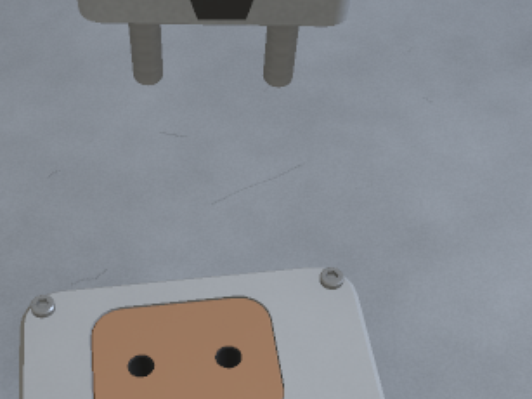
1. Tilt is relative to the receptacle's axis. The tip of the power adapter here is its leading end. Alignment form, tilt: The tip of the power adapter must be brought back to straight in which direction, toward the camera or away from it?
The tip must be brought back 7° toward the camera.
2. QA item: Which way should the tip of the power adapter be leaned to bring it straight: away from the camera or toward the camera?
The tip should be leaned 7° toward the camera.
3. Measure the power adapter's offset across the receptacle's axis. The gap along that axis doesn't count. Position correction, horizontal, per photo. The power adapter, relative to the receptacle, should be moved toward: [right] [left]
Left
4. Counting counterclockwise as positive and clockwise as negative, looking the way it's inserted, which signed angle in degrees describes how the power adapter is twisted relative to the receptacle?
-7°
